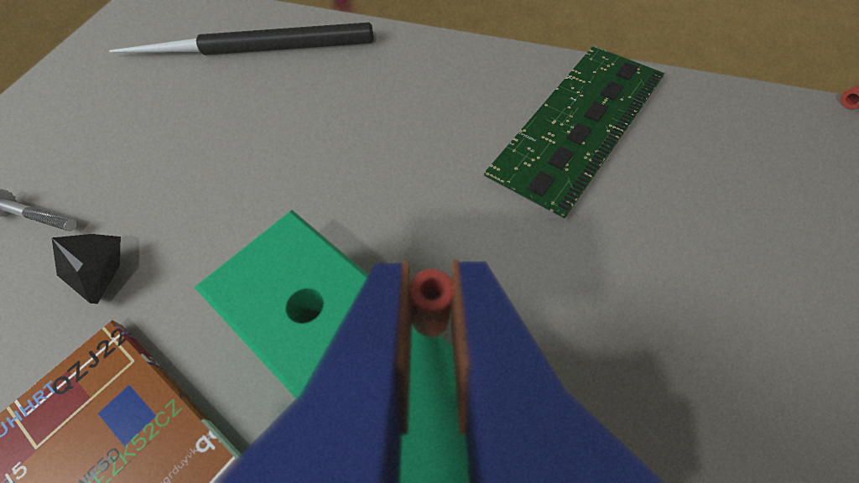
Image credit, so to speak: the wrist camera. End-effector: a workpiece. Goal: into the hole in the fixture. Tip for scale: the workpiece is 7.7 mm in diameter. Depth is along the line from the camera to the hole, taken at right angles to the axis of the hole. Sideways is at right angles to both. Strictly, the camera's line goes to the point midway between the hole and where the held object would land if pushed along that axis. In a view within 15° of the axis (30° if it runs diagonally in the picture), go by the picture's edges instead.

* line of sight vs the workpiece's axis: 18°
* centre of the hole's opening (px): (304, 305)
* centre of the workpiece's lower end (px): (430, 318)
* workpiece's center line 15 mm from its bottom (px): (431, 291)
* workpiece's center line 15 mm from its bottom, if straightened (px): (428, 287)
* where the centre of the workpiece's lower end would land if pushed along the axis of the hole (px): (430, 327)
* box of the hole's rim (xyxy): [285, 288, 323, 323]
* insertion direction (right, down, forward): [0.03, 0.51, 0.86]
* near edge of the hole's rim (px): (310, 321)
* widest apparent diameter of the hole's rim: 40 px
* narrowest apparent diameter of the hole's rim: 33 px
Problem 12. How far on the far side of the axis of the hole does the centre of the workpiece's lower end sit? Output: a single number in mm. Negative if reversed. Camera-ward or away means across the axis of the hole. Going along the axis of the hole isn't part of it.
-16.8
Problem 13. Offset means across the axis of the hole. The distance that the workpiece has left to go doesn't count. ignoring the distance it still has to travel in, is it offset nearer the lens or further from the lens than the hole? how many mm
nearer the lens, 16.8 mm
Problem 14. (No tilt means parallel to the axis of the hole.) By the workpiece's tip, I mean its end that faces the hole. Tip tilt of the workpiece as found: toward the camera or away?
As found, the tip is tilted 4° away from the camera.
